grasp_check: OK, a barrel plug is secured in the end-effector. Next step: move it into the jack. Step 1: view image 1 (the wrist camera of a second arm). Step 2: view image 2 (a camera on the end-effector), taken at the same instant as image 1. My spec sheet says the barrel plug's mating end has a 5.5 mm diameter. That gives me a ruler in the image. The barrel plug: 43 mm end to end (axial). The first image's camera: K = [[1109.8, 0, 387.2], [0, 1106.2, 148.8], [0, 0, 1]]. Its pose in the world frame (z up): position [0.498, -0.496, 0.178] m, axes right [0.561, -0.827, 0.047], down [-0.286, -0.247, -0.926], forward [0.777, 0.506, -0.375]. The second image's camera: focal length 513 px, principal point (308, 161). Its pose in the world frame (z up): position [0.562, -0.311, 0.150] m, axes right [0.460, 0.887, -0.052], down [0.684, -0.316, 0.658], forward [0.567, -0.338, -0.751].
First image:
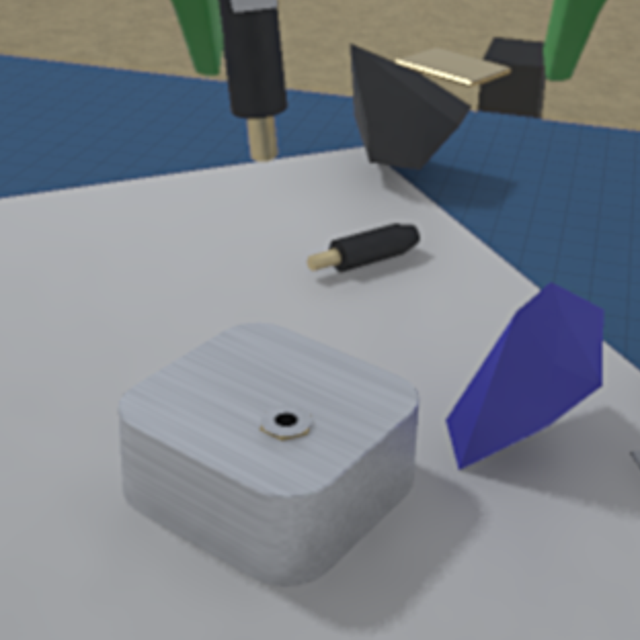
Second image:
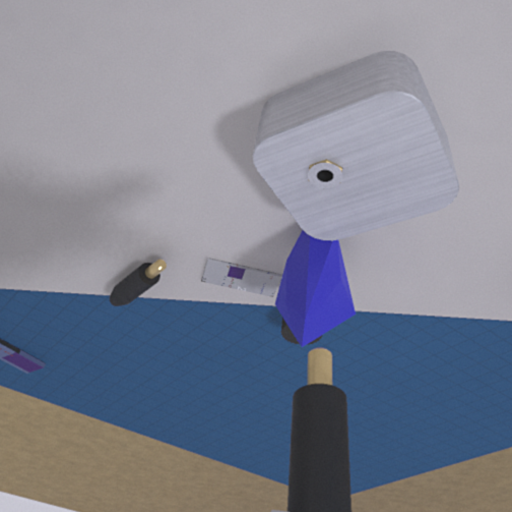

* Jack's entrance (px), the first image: (286, 419)
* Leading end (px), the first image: (265, 158)
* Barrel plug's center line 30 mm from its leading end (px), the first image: (249, 17)
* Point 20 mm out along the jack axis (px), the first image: (287, 344)
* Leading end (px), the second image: (319, 352)
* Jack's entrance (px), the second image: (325, 175)
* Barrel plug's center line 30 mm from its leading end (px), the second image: (319, 499)
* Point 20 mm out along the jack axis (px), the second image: (323, 220)
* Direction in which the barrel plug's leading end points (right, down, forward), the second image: [0.02, -0.58, 0.82]
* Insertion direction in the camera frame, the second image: [0.05, -0.66, 0.75]
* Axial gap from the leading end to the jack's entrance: 65.2 mm
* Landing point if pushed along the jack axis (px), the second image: (327, 163)
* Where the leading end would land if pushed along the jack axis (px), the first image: (263, 424)

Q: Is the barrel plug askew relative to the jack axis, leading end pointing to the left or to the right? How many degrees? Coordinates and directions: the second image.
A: Left, 2°

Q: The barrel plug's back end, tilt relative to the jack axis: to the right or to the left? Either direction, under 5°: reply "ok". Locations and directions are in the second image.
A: ok

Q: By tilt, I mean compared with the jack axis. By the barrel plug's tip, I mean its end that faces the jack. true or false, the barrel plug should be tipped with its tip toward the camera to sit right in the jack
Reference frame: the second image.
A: true

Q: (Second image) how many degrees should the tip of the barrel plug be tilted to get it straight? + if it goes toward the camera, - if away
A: +6°

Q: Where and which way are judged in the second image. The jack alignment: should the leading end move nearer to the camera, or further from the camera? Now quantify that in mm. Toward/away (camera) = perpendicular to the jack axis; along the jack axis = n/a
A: Further, 5.4 mm

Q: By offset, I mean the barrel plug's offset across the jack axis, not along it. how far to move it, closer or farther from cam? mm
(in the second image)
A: farther, 5.4 mm
